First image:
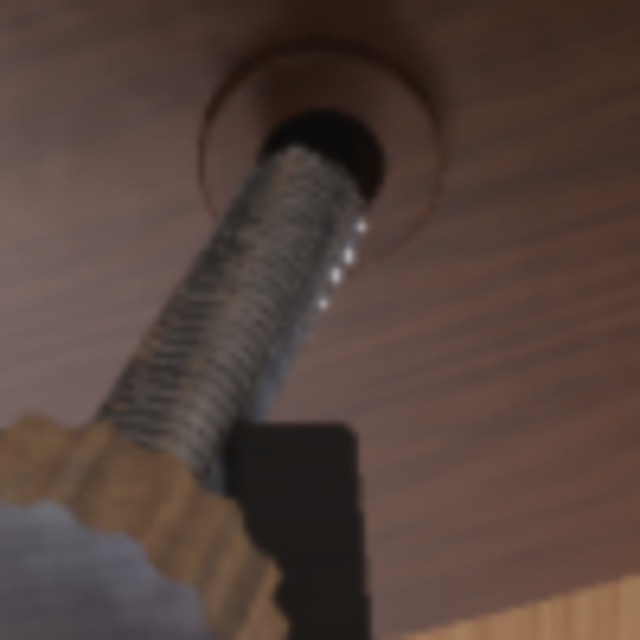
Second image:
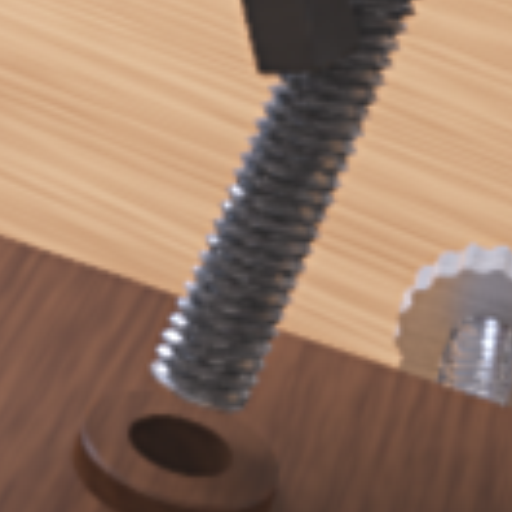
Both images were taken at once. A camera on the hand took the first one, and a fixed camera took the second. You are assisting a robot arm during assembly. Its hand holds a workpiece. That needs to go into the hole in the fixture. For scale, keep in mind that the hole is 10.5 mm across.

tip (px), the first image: [302, 205]
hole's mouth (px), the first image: [321, 168]
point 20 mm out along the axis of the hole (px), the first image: [328, 287]
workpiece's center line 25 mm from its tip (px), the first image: [215, 361]
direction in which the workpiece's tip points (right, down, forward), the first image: [0.34, -0.44, 0.83]
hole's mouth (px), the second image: [180, 445]
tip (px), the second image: [197, 390]
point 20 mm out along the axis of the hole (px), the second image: [232, 269]
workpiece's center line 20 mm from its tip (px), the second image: [276, 203]
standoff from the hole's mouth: 5.4 mm
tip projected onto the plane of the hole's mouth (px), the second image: [183, 436]
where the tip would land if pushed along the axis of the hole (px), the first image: [301, 175]

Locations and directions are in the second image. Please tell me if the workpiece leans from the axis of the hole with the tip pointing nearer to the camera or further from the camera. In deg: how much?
nearer, 13 degrees

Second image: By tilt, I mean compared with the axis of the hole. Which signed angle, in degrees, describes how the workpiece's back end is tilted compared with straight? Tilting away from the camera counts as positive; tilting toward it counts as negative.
+13°

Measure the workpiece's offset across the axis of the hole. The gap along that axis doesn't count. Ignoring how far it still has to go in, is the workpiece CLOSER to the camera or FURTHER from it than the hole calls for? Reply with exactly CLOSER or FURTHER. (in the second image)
FURTHER

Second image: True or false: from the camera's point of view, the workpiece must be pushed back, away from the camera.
False

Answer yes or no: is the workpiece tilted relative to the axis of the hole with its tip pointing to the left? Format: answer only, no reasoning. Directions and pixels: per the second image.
yes

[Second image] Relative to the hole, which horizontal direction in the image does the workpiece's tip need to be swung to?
Right

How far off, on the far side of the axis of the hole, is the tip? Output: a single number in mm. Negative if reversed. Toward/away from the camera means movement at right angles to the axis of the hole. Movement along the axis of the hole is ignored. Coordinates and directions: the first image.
0.5

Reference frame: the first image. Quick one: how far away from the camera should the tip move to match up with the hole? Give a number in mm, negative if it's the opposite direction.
-0.5
